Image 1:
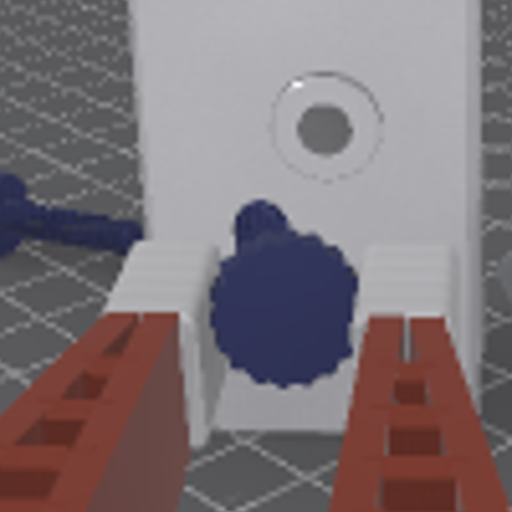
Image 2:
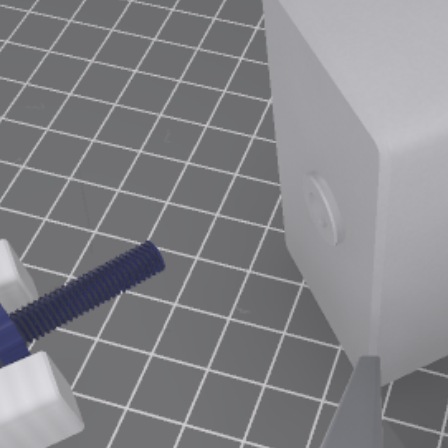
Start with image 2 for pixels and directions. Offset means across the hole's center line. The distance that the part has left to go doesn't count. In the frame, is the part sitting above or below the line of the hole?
Above

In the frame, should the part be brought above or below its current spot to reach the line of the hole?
Below

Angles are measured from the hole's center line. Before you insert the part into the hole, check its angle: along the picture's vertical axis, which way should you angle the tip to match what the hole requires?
Down

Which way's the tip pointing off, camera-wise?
Away from the camera.

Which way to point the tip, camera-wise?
Toward the camera.

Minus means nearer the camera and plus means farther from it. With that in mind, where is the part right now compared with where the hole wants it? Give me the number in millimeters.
+3 mm

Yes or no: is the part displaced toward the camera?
No

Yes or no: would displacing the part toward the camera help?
Yes
